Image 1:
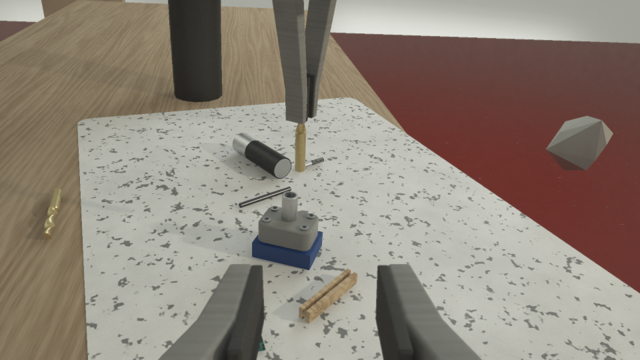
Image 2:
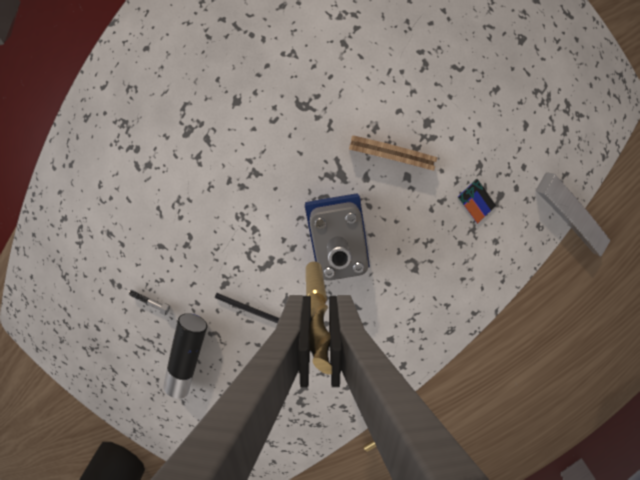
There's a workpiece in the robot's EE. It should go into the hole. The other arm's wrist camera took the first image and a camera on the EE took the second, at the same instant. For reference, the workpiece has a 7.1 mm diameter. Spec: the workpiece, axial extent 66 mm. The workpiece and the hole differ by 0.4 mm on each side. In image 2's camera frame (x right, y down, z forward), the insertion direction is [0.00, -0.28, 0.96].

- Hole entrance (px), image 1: [290, 194]
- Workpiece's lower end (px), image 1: [299, 170]
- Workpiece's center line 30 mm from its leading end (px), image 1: [300, 130]
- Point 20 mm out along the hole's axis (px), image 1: [291, 168]
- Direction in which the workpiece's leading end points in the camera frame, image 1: [-0.04, 0.86, 0.51]
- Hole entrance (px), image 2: [339, 258]
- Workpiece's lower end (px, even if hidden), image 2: [313, 268]
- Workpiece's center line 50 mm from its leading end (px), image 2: [319, 332]
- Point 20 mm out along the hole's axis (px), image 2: [342, 275]
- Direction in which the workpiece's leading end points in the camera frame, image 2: [-0.05, -0.29, 0.96]
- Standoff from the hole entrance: 13.9 mm
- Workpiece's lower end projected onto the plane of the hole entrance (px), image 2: [314, 257]
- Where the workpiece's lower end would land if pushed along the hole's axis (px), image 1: [299, 188]
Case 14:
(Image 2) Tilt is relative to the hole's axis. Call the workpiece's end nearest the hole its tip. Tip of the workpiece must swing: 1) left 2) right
2
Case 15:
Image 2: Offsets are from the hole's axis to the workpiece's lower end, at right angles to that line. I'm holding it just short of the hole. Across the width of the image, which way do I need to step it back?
To the right.
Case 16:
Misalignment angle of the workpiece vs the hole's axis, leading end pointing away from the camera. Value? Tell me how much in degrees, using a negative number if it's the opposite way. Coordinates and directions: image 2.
-0.4
